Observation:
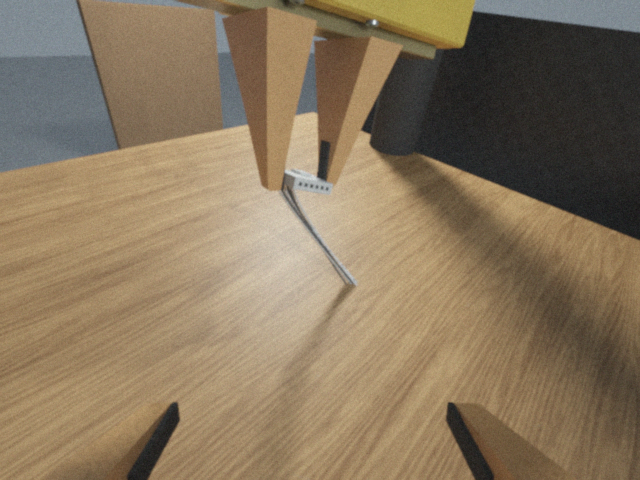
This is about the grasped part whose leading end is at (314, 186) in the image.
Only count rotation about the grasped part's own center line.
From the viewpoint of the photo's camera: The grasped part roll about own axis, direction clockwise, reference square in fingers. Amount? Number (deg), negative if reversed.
12
